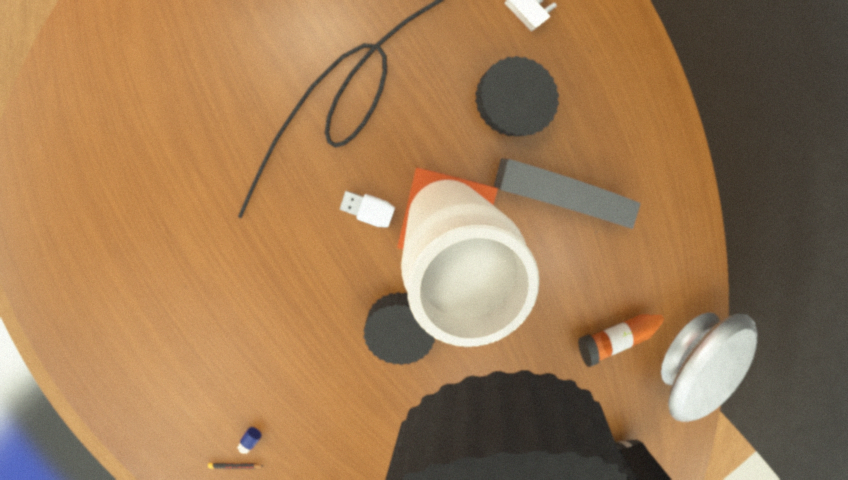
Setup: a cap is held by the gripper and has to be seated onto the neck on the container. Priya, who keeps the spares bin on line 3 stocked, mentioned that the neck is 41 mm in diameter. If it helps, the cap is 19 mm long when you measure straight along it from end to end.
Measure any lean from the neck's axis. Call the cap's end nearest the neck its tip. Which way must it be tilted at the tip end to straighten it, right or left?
left

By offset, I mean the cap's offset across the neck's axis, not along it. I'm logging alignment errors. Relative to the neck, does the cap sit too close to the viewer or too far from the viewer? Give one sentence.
It sits too far from the viewer.

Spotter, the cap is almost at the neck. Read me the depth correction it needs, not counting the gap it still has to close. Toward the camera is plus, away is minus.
+19.3 mm

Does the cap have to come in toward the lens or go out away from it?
in
